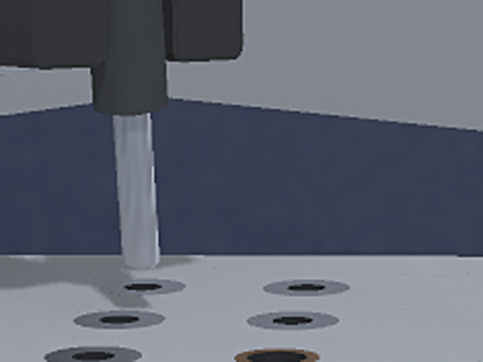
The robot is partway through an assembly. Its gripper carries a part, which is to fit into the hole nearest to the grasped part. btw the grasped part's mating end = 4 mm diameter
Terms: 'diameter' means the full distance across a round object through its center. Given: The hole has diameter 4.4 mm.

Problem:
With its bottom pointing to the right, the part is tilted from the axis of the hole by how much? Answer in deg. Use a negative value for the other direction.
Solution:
2

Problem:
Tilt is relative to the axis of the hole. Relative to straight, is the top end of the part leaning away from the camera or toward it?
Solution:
It leans 7 degrees toward the camera.

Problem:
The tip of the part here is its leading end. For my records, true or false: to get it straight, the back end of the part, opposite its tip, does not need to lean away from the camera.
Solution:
False

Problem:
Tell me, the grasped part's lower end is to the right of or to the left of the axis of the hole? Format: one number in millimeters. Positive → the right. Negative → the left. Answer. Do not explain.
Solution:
2.6

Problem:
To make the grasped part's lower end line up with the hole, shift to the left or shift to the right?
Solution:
left

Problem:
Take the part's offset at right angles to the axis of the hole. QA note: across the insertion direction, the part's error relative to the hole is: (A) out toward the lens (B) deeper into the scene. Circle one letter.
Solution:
B

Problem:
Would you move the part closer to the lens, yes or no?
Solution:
Yes

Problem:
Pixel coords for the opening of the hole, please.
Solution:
[119, 320]

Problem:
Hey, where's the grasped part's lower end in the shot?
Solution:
[141, 267]

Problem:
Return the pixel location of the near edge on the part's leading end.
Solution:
[141, 270]

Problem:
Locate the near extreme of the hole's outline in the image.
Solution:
[119, 324]

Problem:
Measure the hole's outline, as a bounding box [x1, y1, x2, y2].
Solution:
[98, 316, 139, 324]

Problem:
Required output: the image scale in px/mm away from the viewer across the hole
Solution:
1.8

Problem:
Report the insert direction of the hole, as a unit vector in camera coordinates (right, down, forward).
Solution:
[0.01, 0.97, 0.23]

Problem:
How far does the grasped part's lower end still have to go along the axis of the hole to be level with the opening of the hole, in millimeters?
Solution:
5.3 mm

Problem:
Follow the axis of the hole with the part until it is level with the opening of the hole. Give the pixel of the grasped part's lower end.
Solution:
[142, 314]
